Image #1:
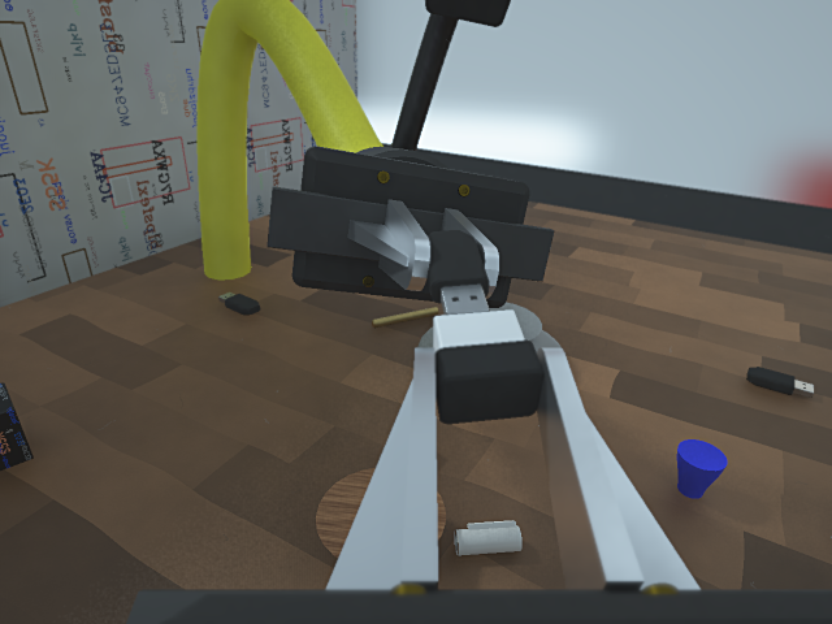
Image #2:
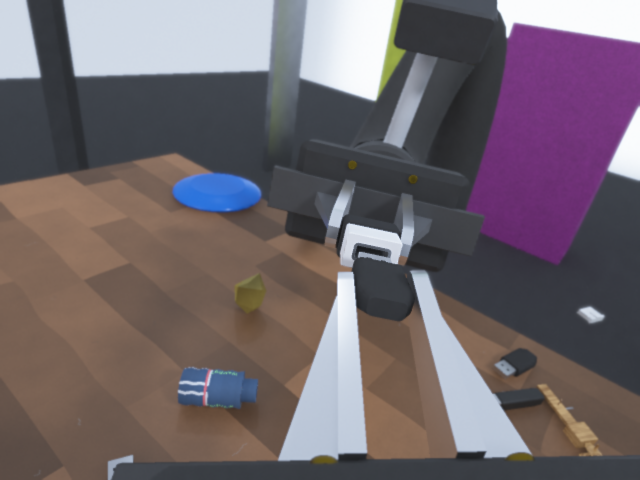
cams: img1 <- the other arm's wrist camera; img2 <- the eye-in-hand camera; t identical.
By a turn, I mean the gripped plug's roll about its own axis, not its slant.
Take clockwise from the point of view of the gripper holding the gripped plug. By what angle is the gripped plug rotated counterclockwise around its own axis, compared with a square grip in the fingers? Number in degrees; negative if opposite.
-14
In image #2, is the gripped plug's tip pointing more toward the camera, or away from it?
away
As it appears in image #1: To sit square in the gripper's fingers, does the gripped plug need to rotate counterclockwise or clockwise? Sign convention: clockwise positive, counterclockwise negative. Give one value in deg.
14
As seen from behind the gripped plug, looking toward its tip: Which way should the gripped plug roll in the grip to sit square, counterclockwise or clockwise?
counterclockwise
